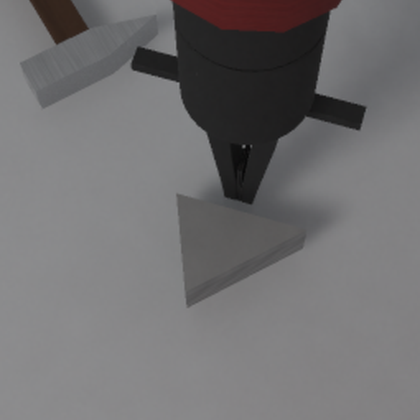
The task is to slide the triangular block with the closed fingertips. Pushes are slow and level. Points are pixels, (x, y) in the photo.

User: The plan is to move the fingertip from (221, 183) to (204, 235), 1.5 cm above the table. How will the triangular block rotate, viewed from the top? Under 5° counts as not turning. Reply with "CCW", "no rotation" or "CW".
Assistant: CCW
